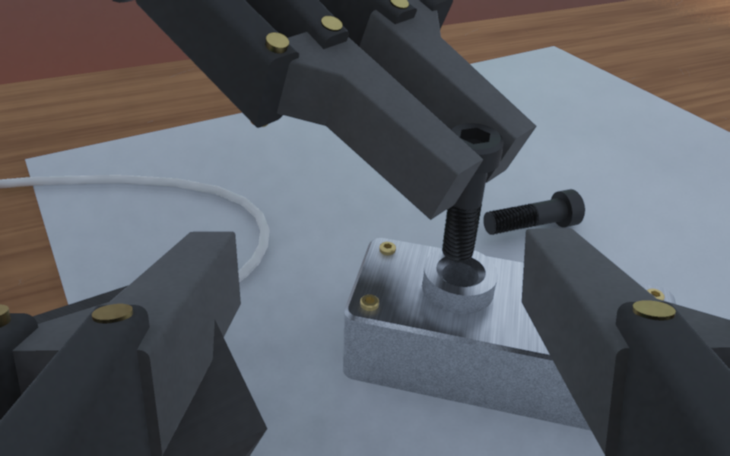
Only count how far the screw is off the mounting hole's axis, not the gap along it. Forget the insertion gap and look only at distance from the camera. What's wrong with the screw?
Too far from the camera.
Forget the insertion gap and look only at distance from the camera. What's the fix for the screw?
Move it toward the camera.
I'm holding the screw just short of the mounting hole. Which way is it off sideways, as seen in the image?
Left.
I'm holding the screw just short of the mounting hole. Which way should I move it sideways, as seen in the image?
Right.
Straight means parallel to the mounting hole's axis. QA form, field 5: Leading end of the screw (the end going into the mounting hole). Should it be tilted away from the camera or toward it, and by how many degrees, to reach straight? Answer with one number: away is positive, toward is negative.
-1.9°
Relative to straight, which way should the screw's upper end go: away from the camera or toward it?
Its upper end should go away from the camera.
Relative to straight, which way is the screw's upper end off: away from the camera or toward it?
Its upper end is off toward the camera.
